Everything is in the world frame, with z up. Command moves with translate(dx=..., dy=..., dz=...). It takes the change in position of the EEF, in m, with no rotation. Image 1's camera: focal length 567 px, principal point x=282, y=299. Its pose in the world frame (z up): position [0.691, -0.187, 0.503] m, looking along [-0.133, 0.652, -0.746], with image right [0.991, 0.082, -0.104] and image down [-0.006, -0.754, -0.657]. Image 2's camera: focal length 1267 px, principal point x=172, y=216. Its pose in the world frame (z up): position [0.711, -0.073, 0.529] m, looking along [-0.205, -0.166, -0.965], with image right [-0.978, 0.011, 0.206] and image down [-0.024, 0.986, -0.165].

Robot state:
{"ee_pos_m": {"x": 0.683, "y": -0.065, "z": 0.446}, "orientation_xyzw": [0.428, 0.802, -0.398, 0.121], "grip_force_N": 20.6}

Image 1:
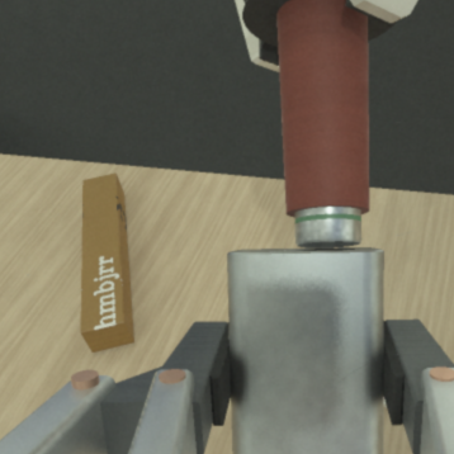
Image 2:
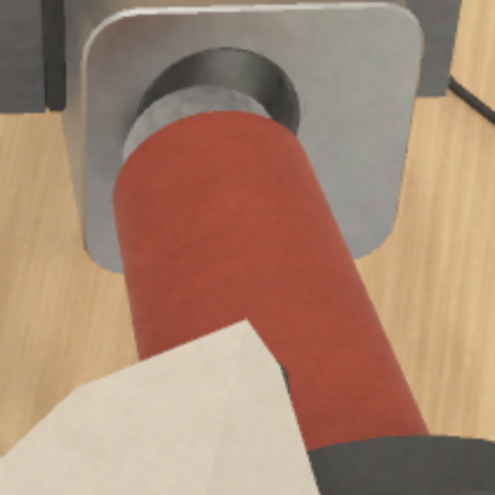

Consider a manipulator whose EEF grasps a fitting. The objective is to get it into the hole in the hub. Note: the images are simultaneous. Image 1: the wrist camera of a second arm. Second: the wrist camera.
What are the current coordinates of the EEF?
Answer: {"x": 0.683, "y": -0.065, "z": 0.446}
